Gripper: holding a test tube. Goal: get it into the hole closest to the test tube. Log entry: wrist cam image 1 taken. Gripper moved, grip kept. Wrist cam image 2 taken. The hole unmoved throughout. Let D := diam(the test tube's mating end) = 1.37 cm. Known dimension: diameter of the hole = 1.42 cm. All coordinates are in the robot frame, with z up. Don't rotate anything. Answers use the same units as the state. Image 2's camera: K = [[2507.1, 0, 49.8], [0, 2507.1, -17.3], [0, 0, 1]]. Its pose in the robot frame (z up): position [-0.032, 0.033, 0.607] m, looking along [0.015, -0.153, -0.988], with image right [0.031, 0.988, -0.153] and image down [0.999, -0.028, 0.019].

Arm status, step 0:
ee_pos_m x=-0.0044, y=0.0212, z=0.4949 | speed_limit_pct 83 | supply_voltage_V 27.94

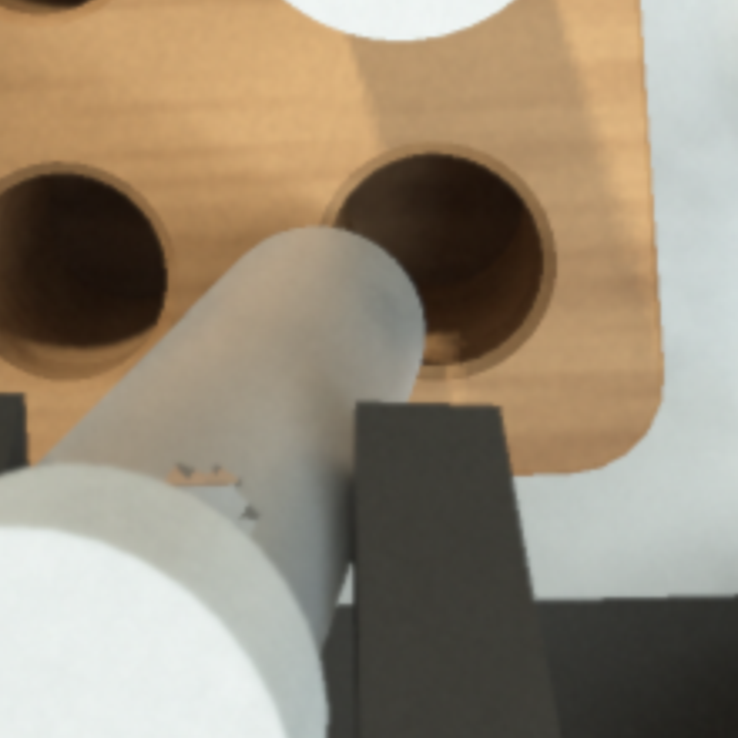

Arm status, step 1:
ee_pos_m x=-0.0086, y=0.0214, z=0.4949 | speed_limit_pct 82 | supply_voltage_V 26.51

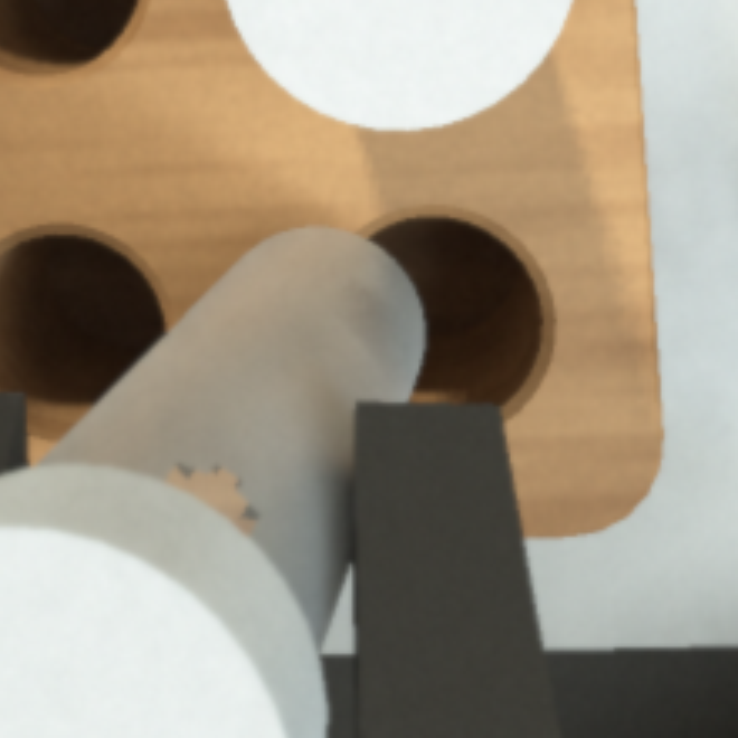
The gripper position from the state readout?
x=-0.0086, y=0.0214, z=0.4949
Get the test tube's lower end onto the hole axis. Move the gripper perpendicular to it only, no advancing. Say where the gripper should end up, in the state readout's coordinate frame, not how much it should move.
x=-0.0084, y=0.0288, z=0.4949
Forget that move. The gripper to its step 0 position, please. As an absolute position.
x=-0.0044, y=0.0212, z=0.4949
